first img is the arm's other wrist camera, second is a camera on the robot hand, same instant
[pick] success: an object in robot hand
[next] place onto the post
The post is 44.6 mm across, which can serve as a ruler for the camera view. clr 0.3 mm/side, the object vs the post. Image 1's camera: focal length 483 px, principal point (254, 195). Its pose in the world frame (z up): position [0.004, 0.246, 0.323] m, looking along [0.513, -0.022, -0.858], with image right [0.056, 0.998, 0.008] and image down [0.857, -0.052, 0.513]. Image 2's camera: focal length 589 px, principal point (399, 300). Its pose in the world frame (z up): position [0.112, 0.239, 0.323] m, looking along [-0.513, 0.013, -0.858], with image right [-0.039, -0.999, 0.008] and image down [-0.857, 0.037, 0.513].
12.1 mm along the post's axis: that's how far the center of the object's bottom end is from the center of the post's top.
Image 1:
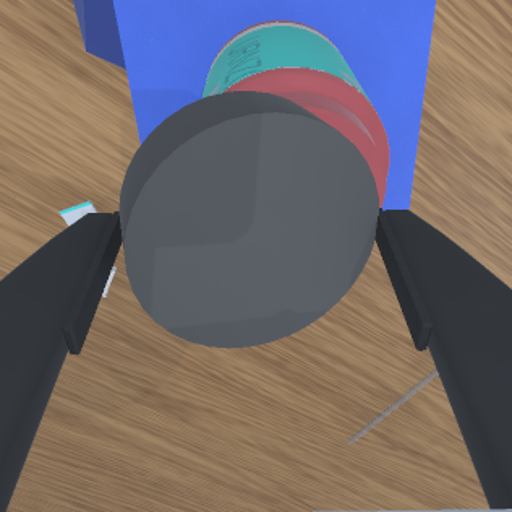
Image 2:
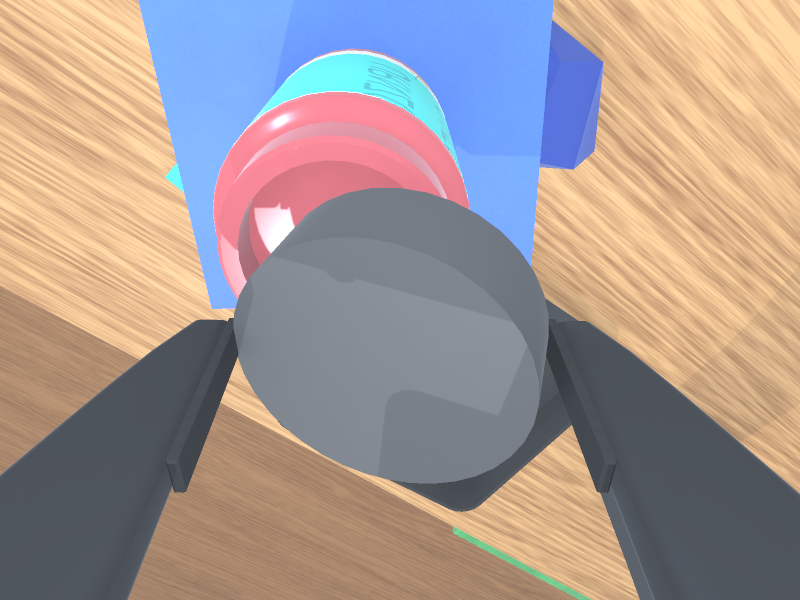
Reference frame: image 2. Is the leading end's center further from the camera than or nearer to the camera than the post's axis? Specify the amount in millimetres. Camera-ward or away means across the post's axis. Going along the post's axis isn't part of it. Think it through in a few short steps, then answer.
Image 2: leading end at (405, 316), post at (337, 256)
Image 1: leading end at (237, 205), post at (292, 196)
Let g be the gap along the axis, d the offset away from image 2's camera, and s the offset to the right in image 2
s ≈ 13.1 mm
In image 2 it looks 7.9 mm out along the axis: 0.46 g + 0.88 d - 0.12 s = 7.9
In image 1 it looks 0.0 mm out along the axis: 0.52 g - 0.83 d - 0.2 s = 0.0
Solving: g = 12.1 mm, d = 4.4 mm
Final answer: Further, 4.4 mm
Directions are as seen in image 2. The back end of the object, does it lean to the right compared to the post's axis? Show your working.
Leading end at (405, 316)
10 mm back along its center line: (388, 352)
If it were straight, that would be at (407, 350)
The difference has a component of 17.6 px to the left
At about 6.26 px/mm, that's 17.6 / 6.26 = 2.8 mm
Its back end leans asin(2.8 / 10) = 16° that way, so its leading end points to the right
Final answer: No
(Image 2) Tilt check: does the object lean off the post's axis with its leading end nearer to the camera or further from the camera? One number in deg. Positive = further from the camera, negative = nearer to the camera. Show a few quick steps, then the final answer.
Leading end at (405, 316)
10 mm back along its center line: (388, 352)
If it were straight, that would be at (407, 350)
The difference has a component of 5.6 px further from the camera
At about 5.11 px/mm, that's 5.6 / 5.11 = 1.1 mm
Its back end leans asin(1.1 / 10) = 6° that way, so its leading end points nearer to the camera
Final answer: -6
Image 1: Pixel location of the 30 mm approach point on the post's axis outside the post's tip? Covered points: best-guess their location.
(305, 280)
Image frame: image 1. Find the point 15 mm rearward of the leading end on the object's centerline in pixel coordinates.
(259, 240)
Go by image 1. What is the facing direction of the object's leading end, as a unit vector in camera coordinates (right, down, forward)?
[-0.30, -0.41, 0.86]
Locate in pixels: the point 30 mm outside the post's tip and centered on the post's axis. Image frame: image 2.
(319, 351)
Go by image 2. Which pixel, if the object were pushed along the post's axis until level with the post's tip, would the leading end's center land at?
(404, 282)
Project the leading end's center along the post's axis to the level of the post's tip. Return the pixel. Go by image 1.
(239, 177)
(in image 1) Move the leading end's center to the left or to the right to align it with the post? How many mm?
Right, 12.4 mm
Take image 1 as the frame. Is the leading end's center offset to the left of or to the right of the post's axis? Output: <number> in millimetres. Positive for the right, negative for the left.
-12.4
